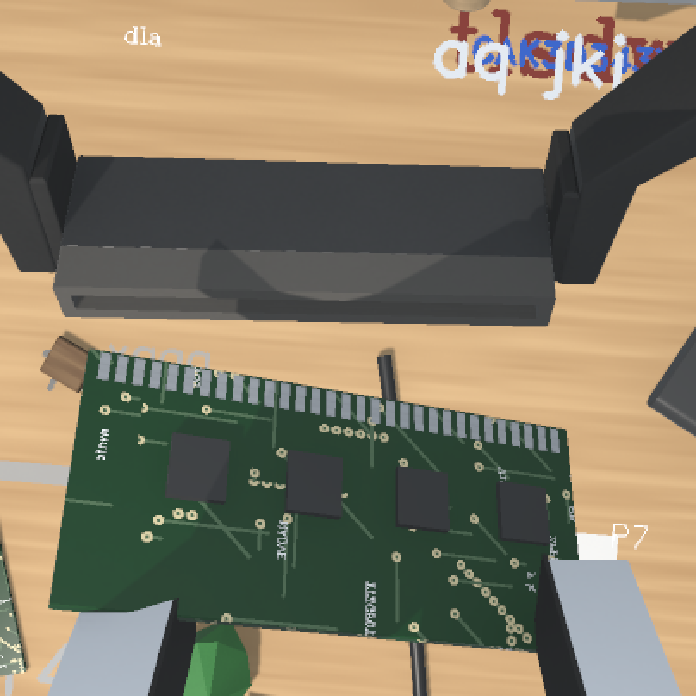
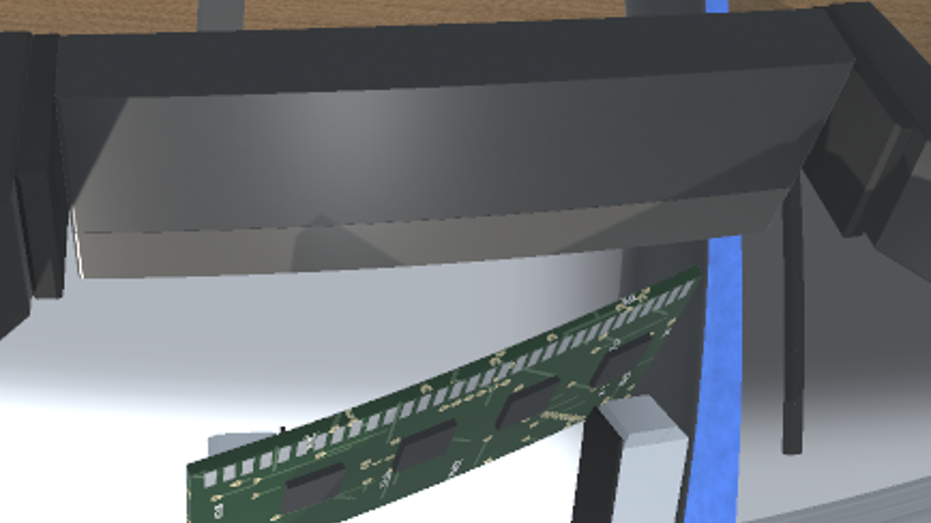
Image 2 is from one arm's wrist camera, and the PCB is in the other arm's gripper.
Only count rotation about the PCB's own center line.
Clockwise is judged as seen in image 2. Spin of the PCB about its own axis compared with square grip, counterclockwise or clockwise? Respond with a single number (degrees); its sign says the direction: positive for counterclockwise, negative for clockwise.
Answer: 17.7
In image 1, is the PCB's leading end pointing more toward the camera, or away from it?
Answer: Away
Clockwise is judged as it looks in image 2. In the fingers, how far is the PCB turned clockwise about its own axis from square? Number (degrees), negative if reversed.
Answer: -17.7
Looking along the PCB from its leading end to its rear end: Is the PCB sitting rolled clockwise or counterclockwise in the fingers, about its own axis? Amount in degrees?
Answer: 17.7° counterclockwise
